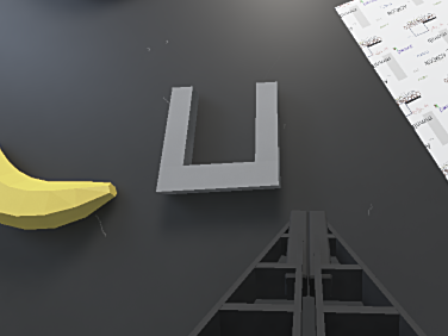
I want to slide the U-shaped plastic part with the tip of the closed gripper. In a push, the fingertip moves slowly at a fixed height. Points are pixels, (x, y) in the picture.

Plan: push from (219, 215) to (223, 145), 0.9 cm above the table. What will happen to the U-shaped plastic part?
It slides along with almost no turn.
